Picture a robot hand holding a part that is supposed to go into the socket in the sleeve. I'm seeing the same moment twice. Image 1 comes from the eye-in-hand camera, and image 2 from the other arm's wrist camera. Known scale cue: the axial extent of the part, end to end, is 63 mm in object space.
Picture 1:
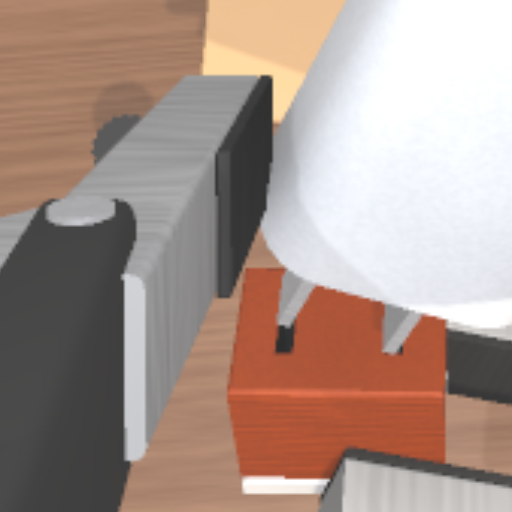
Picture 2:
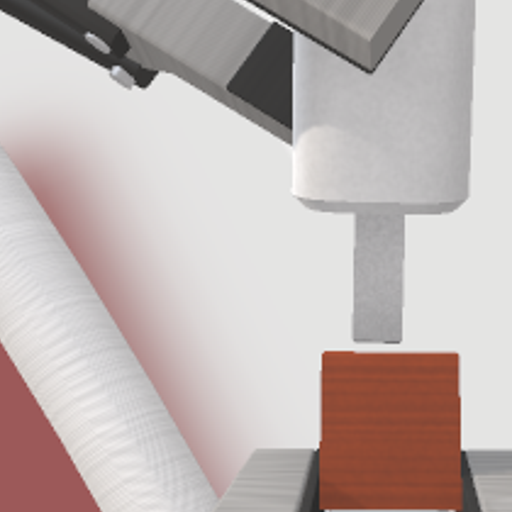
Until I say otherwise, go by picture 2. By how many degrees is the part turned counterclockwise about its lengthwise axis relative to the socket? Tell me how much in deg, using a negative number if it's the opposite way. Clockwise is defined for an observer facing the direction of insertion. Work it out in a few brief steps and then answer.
Across its tip, its midline runs from (354,329) to (401,330)
Matched to the socket, that would run from (354,329) to (401,330)
So it's rolled about 0°
Answer: 0
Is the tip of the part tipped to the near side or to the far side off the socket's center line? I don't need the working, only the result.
far side
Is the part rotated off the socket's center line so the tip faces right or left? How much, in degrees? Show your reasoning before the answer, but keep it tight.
Tip at (378,329)
30 mm back along its center line: (383,103)
If it were straight, that would be at (378,118)
The difference has a component of 4.4 px right
At about 7.42 px/mm, that's 4.4 / 7.42 = 0.6 mm
Its tail end leans asin(0.6 / 30) = 1° that way, so its tip points left
Answer: left, 1°
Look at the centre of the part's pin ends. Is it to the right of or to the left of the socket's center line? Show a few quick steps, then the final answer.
Tip at (378,329), socket at (390,364)
Gap along the axis ≈ 4.7 mm
Pushed straight in, it lands at (377,364)
Its miss has a component of 12.5 px left
Scale that way ≈ 7.56 px/mm
Offset = 12.5 / 7.56 = 1.7 mm
Answer: left
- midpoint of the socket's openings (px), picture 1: (340,327)
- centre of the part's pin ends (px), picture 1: (337,316)
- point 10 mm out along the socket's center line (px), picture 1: (336,276)
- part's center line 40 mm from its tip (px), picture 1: (480,94)
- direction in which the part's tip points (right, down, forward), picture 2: [-0.02, 0.99, 0.15]
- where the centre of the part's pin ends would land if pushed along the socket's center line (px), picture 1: (339,340)
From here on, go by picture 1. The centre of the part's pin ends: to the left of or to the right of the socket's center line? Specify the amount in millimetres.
left, 0.3 mm
